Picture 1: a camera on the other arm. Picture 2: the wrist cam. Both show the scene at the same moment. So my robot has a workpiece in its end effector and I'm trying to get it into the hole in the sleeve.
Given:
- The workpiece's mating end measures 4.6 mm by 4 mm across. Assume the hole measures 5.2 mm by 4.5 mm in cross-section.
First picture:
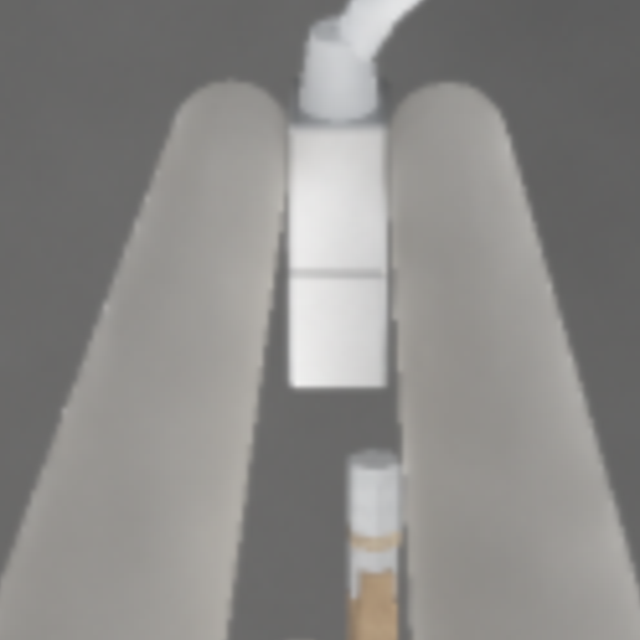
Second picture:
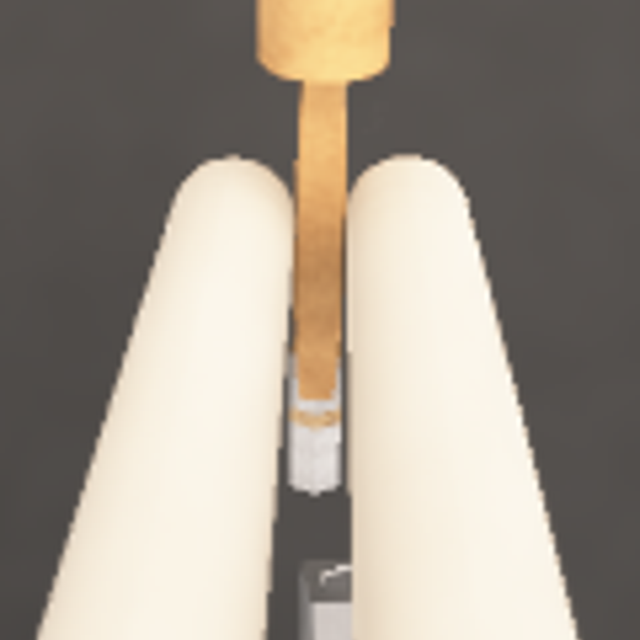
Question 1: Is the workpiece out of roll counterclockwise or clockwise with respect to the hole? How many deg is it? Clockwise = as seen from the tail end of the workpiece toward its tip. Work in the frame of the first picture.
Can't tell exactly from this view: probably between 38 deg clockwise and 1 deg clockwise. A closer look or another angle would help.
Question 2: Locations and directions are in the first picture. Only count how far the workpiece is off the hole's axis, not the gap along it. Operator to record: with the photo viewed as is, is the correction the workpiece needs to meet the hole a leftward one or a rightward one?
Leftward
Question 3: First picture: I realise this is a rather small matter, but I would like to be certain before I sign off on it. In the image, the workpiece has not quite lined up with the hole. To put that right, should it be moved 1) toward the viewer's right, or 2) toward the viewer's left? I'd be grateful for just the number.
2
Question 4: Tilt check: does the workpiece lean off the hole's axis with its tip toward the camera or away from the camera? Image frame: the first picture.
Away
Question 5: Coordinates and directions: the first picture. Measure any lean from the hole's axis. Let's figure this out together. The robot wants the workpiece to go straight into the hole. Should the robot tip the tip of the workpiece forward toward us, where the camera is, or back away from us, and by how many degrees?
Forward toward us, 13 degrees.
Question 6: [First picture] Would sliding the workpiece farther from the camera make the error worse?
No
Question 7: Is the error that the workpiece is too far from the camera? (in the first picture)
No
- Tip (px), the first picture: (374, 459)
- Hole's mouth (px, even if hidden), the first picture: (338, 356)
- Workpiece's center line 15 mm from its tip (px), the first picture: (373, 611)
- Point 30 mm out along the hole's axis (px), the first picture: (337, 618)
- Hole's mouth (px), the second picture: (350, 579)
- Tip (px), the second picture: (314, 478)
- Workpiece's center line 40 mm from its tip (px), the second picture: (324, 31)
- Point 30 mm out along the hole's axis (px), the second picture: (349, 242)
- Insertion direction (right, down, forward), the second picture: [0.01, 0.98, 0.20]
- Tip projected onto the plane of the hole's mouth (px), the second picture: (315, 587)
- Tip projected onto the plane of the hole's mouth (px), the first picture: (375, 364)
